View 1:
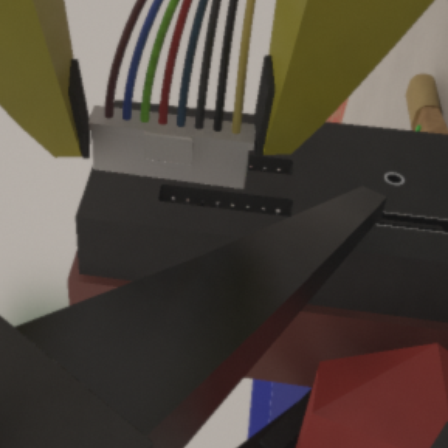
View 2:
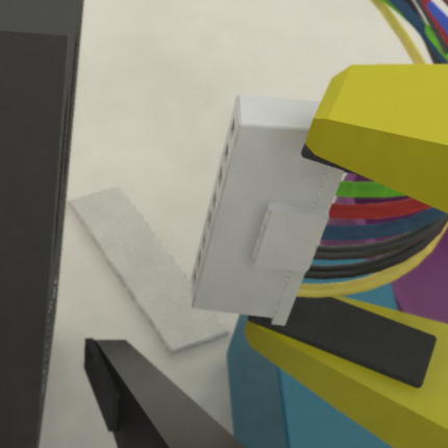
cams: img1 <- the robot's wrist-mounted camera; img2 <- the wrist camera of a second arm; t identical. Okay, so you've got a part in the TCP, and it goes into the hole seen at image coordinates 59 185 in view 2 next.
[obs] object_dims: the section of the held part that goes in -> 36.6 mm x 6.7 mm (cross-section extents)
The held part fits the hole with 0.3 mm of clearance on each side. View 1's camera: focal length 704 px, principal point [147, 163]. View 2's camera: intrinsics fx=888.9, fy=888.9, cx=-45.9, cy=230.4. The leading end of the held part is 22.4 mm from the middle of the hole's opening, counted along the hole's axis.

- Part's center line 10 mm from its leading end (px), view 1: [171, 138]
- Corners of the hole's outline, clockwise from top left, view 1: [161, 184], [293, 199], [293, 217], [157, 201]
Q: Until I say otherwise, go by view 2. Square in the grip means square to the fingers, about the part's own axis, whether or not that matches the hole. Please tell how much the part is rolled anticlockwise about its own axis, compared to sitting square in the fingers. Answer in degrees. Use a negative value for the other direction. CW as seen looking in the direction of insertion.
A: -9
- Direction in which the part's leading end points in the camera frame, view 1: [-0.02, 0.77, 0.64]
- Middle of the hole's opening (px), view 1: [225, 200]
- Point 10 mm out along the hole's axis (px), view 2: [119, 191]
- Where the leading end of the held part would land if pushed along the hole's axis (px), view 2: [54, 193]
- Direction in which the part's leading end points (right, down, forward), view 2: [-0.98, -0.11, 0.14]
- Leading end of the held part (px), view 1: [169, 171]
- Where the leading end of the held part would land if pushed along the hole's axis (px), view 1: [166, 236]
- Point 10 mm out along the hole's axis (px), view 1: [228, 172]
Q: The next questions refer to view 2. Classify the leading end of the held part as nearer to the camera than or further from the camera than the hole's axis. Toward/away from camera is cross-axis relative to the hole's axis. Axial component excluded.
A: Nearer
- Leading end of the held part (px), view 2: [212, 210]
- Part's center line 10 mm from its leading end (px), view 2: [284, 217]
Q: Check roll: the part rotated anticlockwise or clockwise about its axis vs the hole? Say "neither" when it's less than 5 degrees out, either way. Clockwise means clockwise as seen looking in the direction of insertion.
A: neither
